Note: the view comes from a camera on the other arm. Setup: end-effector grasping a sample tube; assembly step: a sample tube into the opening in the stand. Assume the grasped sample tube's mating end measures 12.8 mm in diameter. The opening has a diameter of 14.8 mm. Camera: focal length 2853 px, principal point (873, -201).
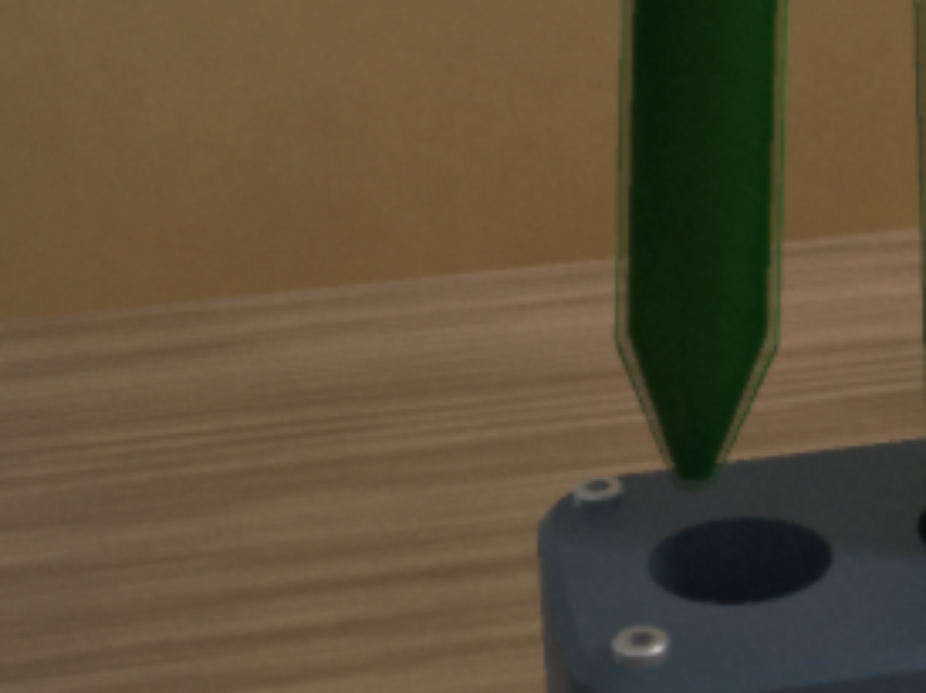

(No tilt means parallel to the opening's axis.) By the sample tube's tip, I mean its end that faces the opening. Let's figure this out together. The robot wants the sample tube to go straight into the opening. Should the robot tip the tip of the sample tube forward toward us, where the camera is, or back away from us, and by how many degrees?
Back away from us, 4 degrees.
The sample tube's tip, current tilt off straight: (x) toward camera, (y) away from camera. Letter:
x
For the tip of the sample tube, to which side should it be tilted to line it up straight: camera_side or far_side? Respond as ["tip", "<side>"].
["tip", "far_side"]
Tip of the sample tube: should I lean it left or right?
Right.
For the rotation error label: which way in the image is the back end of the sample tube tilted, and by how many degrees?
Right, 4°
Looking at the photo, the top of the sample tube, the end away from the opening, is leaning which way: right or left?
right
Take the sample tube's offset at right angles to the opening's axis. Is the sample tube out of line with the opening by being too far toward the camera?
Yes
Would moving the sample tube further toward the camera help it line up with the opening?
No
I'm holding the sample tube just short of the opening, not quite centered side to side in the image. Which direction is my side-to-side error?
Leftward.
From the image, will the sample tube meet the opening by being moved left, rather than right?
No
